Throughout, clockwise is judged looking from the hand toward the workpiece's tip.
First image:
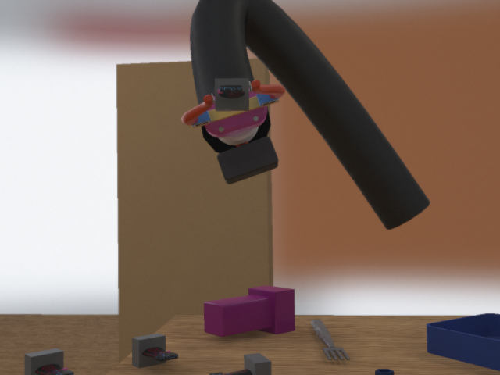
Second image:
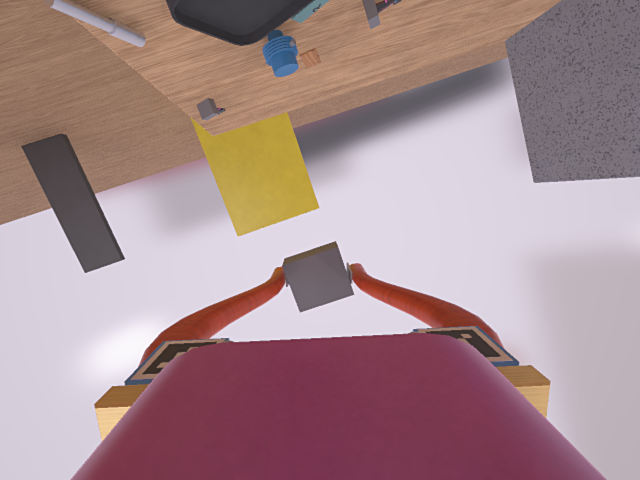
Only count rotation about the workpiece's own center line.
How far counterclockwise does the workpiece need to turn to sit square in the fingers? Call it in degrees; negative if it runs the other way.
-16
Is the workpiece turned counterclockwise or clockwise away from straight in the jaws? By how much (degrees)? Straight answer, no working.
16° counterclockwise
